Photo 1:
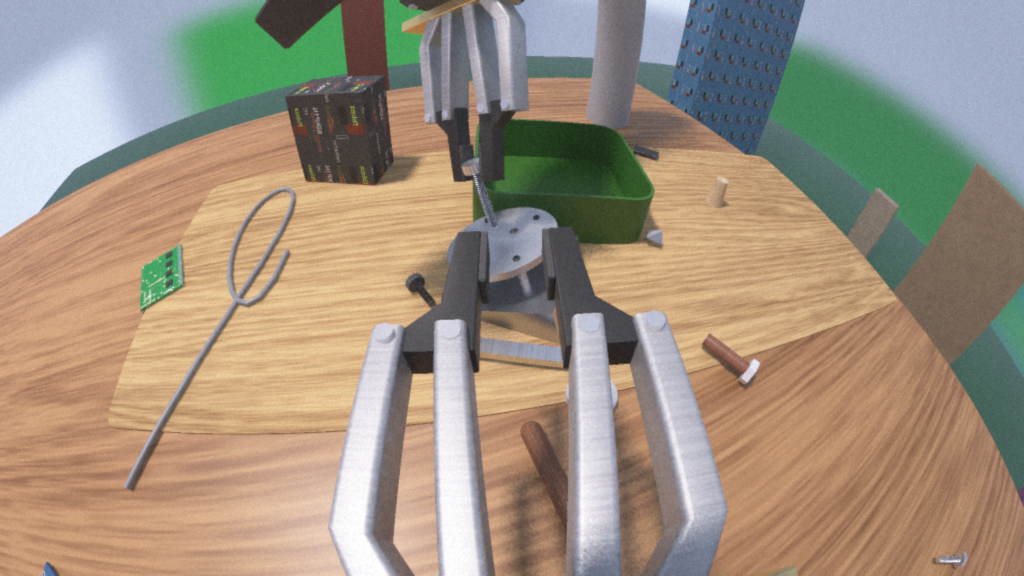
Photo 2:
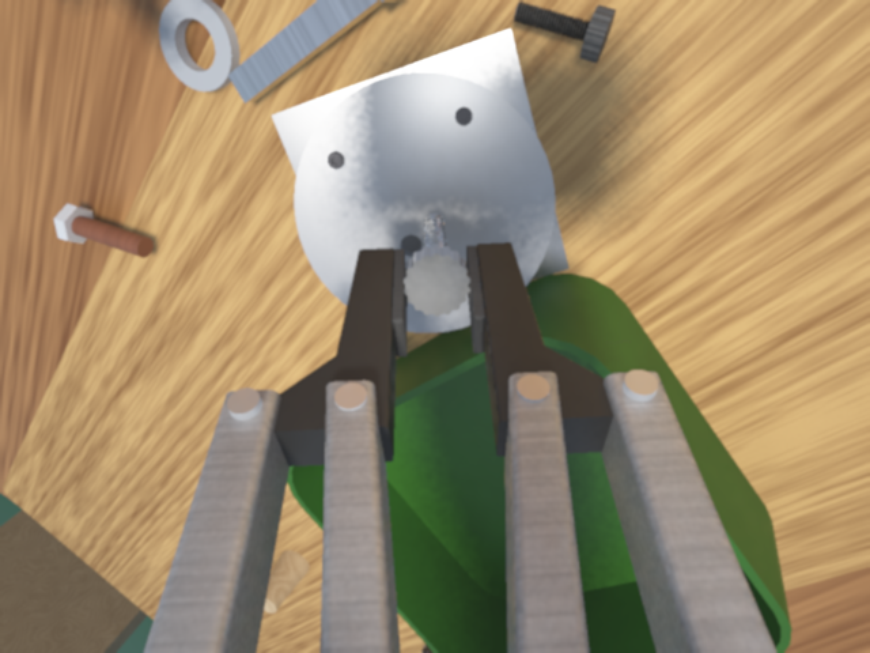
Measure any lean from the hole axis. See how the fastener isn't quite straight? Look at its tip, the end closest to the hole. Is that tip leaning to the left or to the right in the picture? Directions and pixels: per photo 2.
Left
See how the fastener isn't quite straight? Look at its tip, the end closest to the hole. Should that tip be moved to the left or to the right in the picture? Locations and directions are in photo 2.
Right
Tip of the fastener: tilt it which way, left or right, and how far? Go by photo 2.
2° to the right
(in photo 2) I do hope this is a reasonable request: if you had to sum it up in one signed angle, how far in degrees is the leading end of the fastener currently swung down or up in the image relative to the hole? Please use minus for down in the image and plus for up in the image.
+3°
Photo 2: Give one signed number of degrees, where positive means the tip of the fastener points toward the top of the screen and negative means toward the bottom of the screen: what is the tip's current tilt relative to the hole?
3
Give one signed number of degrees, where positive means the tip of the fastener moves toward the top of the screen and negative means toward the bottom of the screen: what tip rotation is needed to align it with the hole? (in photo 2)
-3
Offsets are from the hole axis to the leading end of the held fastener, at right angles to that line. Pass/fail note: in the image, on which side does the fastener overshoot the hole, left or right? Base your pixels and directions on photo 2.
Right
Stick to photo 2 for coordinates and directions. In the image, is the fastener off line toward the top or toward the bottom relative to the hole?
Toward the top
